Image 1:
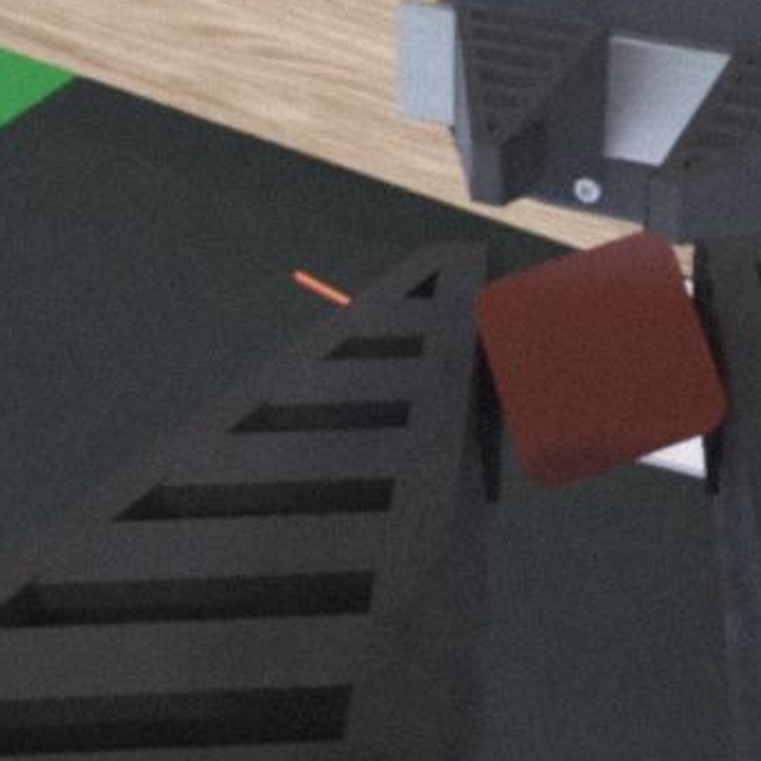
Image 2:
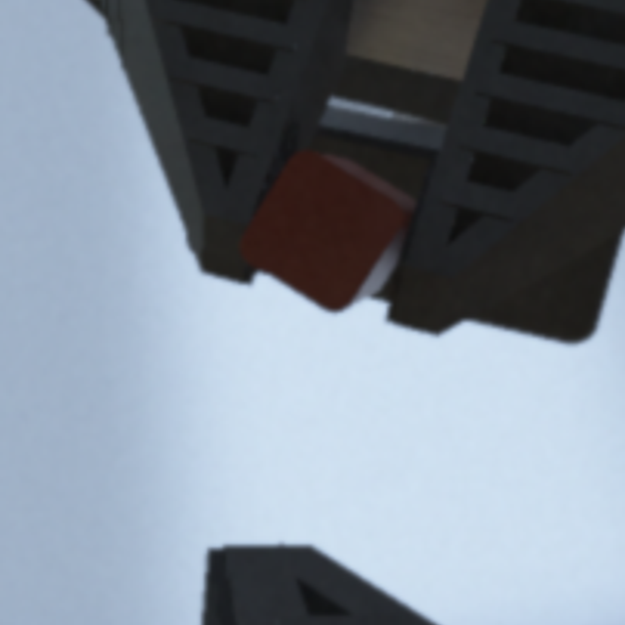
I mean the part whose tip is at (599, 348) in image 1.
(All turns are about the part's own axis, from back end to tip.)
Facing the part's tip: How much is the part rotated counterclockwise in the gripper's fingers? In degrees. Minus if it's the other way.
-17
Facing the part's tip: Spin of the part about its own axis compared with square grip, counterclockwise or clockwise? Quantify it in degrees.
Clockwise, 17°
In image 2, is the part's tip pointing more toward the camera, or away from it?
Toward
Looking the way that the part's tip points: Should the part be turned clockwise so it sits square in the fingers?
Yes
